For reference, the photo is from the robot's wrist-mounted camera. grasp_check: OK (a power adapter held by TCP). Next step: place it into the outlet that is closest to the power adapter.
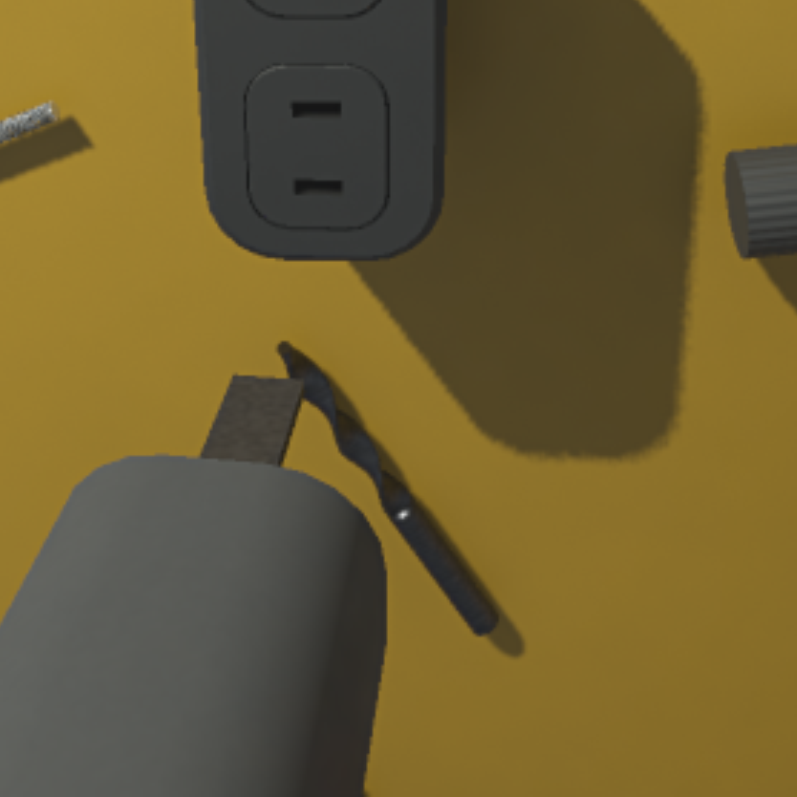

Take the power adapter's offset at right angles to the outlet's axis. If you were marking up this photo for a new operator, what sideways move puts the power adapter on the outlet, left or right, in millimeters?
Left, 2.6 mm

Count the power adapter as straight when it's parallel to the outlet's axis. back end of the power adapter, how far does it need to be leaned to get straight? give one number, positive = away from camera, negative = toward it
-3°

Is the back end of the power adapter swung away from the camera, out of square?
Yes

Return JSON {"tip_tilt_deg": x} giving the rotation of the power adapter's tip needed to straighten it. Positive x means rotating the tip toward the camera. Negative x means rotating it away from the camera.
{"tip_tilt_deg": -3}

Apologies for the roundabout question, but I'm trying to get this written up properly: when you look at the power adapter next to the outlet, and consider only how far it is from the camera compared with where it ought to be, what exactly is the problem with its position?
It's too close to the camera

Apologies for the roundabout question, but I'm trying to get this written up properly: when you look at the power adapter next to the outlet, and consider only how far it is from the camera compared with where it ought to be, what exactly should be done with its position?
Move it farther from the camera

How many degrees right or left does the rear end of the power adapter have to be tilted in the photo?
4° right.

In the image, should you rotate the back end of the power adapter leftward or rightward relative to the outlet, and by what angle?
Rightward, 4°
